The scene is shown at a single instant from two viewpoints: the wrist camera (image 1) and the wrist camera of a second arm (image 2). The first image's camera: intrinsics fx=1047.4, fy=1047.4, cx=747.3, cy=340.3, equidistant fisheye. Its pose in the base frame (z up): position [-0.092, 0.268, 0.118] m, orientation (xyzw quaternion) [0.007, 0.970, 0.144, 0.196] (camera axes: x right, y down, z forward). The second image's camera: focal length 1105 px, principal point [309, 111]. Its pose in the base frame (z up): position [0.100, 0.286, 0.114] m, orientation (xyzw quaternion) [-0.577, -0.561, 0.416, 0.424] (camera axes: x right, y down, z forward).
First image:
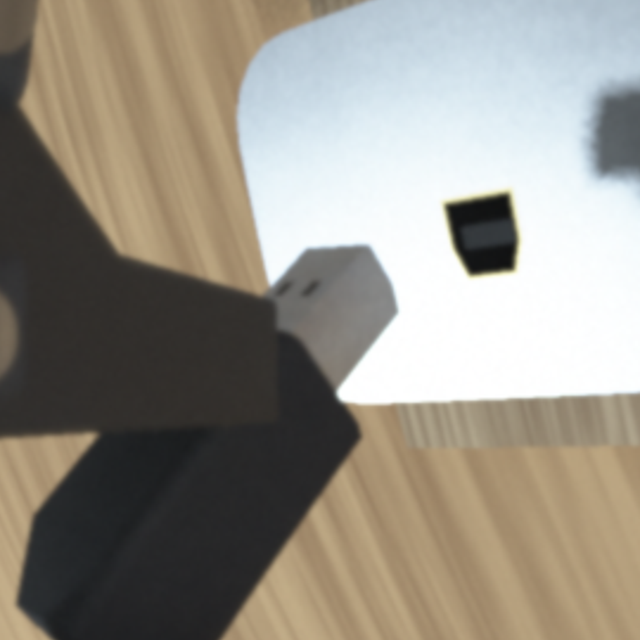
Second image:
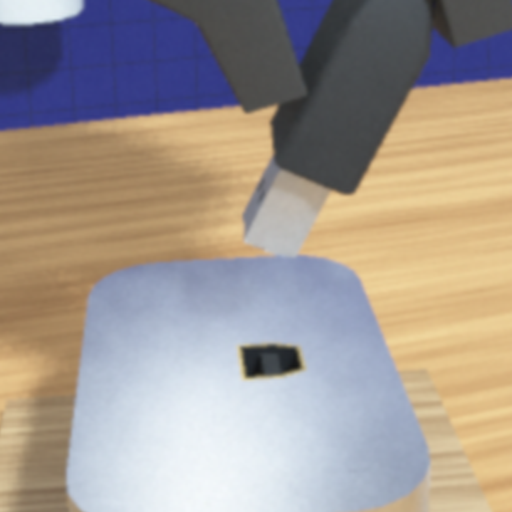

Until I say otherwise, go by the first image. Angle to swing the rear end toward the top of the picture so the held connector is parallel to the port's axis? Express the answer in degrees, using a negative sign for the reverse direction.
25
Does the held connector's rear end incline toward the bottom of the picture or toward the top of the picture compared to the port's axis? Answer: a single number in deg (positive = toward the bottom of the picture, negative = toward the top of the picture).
25
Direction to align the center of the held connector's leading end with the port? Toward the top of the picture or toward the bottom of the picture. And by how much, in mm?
down, 0.2 mm
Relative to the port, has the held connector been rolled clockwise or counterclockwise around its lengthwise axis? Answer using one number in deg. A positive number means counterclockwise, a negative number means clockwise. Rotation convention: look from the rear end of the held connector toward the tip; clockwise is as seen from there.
-3
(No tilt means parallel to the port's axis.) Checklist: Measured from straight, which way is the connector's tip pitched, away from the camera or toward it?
The tip is pitched 9° toward the camera.
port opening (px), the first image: [483, 236]
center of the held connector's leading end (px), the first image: [359, 277]
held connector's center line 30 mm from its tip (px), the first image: [134, 560]
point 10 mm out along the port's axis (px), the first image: [417, 259]
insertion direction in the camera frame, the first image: [0.38, -0.28, 0.88]
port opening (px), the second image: [271, 360]
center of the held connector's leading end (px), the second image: [268, 238]
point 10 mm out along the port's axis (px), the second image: [270, 292]
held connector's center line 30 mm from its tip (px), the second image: [374, 35]
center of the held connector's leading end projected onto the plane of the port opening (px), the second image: [270, 360]
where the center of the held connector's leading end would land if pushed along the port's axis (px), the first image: [483, 234]
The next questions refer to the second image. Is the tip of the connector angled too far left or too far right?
Too far left
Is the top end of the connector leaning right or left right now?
Right
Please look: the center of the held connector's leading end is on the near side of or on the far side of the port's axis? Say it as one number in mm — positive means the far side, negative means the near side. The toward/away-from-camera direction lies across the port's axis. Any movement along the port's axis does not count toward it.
0.0
